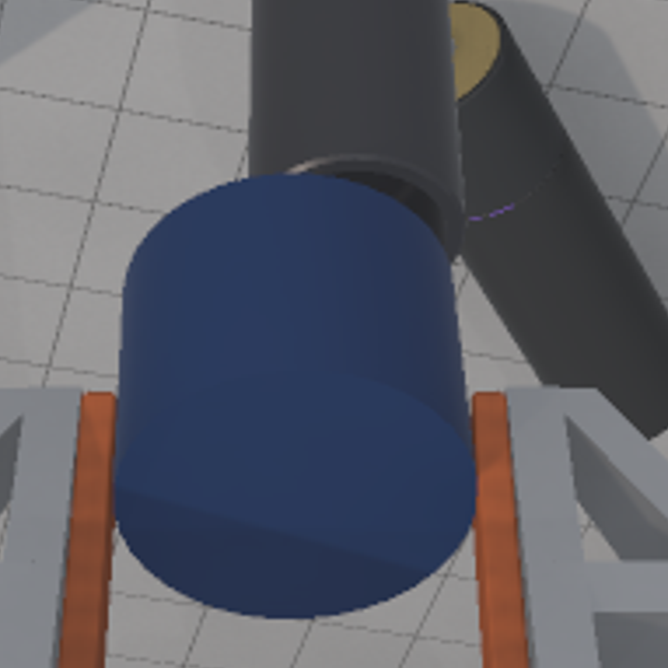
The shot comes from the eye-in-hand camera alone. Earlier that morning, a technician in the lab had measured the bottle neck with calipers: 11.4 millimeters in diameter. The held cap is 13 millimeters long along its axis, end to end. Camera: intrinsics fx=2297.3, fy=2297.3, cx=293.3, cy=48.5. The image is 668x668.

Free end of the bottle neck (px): [356, 234]
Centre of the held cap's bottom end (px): [288, 296]
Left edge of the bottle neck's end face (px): [246, 236]
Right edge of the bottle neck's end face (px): [466, 233]
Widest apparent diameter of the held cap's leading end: 331 px
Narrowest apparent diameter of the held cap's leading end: 242 px
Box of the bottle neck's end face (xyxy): [246, 156, 466, 307]
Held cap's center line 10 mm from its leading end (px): [293, 448]
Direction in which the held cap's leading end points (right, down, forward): [-0.03, -0.60, 0.80]
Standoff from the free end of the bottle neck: 7.1 mm
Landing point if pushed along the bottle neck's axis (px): [288, 191]
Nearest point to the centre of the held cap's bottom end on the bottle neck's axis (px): [359, 339]

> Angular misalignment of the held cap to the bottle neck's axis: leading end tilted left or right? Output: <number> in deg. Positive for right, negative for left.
-1.6

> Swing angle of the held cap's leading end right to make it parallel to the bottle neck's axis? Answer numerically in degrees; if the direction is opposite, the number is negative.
+1.6

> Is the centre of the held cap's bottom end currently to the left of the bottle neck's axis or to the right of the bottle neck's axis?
Left

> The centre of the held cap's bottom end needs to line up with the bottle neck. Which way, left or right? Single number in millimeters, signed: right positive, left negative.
+3.4

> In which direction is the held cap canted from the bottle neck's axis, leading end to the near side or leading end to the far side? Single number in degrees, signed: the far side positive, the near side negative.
+5.1

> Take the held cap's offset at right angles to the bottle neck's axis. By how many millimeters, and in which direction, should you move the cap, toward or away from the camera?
3.3 mm away from the camera

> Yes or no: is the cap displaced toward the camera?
Yes
